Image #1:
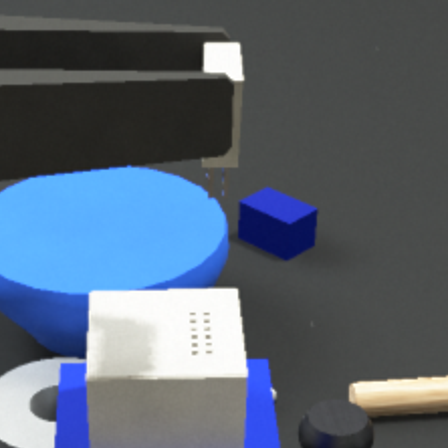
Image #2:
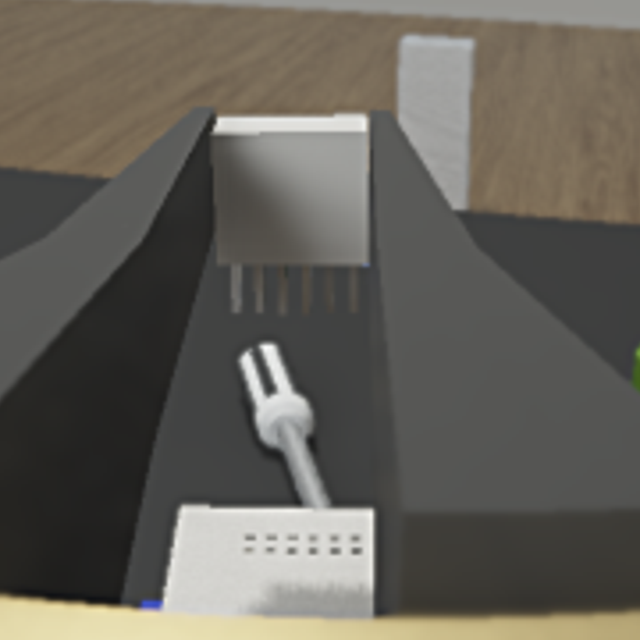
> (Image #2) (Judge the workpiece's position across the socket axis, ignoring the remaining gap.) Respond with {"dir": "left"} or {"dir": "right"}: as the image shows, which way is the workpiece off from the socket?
{"dir": "left"}
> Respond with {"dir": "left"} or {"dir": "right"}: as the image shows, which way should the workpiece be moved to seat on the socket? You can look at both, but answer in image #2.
{"dir": "right"}
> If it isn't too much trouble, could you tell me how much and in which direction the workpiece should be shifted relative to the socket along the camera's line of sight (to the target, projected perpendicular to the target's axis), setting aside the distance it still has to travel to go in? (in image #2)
3 mm toward the camera
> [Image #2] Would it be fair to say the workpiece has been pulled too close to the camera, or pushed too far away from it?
pushed
